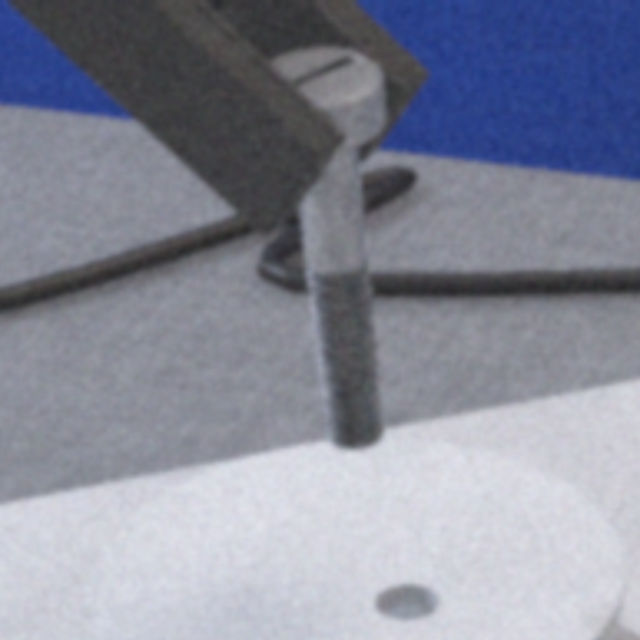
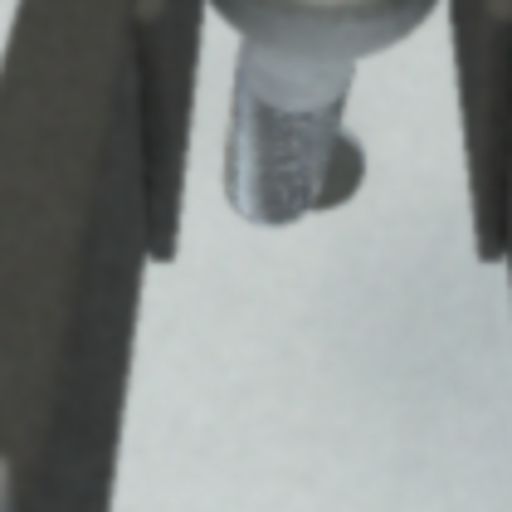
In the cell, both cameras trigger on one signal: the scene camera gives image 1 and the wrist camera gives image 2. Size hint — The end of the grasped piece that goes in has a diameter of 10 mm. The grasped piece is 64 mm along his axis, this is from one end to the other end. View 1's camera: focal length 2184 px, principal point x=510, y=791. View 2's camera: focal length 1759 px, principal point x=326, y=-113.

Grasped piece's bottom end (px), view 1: x=355, y=435
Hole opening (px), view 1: x=407, y=602
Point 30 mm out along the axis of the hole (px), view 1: x=398, y=448
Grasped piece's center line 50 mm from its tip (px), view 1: x=326, y=160
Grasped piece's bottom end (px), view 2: x=271, y=181
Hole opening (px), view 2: x=317, y=163
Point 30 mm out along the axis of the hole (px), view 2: x=315, y=75
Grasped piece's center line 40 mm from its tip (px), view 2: x=303, y=25
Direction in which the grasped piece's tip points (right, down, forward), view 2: [-0.09, 0.46, 0.89]
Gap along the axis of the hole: 27.9 mm
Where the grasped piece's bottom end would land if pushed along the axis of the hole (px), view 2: x=278, y=251
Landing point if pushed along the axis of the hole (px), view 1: x=365, y=576
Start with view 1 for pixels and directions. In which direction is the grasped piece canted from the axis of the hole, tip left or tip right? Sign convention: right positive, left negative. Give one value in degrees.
1
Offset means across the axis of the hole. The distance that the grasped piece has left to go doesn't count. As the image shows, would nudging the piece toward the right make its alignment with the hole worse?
No
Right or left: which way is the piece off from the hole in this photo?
It's off to the left.
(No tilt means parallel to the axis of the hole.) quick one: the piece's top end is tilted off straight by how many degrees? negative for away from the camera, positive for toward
+5°
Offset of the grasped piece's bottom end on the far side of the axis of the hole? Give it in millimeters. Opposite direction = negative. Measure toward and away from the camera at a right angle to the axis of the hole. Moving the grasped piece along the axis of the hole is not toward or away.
9.0
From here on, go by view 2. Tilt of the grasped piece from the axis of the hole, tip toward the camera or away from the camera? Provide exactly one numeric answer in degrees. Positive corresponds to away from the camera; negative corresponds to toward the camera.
-1
